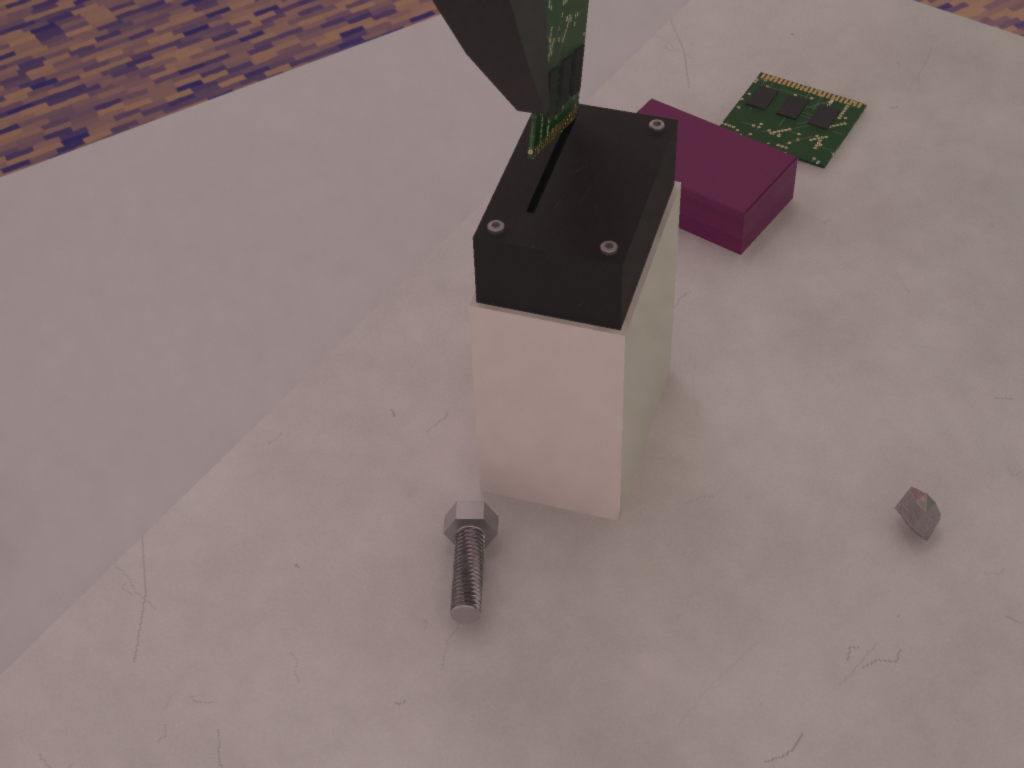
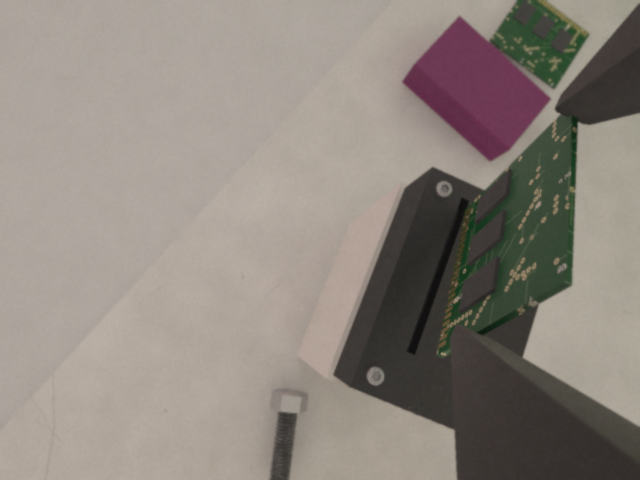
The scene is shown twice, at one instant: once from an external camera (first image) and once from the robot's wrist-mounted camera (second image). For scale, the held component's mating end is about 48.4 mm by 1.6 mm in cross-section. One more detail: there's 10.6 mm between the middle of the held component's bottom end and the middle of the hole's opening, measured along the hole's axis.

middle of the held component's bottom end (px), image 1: (553, 137)
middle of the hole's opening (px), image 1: (552, 161)
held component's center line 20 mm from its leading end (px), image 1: (559, 72)
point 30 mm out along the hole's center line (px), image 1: (551, 82)
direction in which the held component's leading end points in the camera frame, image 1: [-0.08, 0.90, 0.43]
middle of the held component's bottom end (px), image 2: (454, 276)
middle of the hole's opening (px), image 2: (439, 273)
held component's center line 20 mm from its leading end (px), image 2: (496, 242)
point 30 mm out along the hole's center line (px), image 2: (488, 264)
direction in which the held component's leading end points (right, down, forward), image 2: [-0.27, 0.48, 0.83]
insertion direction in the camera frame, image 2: [-0.15, 0.15, 0.98]
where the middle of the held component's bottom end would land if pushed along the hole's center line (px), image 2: (439, 278)
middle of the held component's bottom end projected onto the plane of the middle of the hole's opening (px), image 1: (553, 164)

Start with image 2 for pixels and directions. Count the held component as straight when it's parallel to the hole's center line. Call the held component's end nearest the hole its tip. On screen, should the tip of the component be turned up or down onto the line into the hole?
up

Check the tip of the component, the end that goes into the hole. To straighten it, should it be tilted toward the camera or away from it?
Away from it

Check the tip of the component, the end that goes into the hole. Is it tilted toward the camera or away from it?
Toward the camera

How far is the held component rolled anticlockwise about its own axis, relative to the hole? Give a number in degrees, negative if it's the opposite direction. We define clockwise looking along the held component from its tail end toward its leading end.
-1

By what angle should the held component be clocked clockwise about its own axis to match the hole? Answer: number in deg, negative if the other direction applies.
-1

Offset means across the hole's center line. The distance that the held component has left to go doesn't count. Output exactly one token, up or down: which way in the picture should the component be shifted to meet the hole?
up

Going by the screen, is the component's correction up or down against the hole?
The correction is up on the screen.

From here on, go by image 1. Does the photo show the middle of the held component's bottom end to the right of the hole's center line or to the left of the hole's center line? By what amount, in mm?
right, 0.3 mm

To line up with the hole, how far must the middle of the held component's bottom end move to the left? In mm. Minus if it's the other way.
0.3
